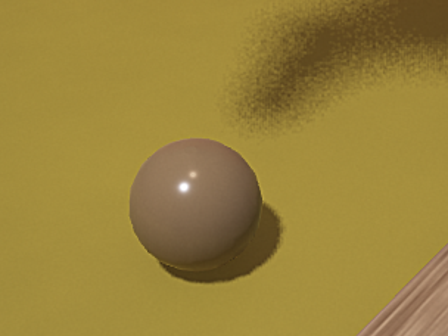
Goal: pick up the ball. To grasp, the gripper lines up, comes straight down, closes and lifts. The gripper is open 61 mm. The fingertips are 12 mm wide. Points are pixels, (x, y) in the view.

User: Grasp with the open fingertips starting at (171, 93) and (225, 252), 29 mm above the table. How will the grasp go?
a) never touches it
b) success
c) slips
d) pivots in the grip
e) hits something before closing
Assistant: c
